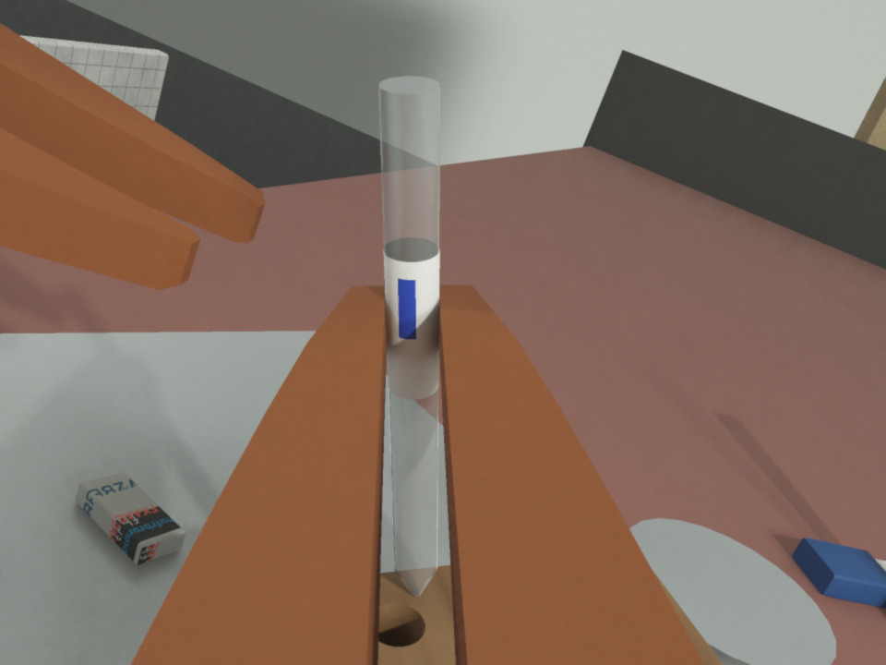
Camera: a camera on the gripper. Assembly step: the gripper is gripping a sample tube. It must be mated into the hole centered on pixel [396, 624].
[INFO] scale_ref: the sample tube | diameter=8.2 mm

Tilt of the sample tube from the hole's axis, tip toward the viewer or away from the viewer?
away
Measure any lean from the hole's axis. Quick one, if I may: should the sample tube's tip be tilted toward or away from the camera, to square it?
Toward
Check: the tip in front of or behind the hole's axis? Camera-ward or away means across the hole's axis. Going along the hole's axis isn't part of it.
behind
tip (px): [415, 592]
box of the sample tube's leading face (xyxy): [410, 588, 421, 596]
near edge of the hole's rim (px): [392, 646]
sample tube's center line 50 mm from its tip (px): [413, 377]
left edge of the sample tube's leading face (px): [410, 592]
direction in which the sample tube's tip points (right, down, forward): [-0.01, 0.85, 0.53]
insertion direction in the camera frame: [-0.14, 0.89, 0.43]
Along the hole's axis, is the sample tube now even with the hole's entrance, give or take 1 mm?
yes
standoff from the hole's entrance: 0.3 mm
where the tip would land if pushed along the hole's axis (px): [415, 593]
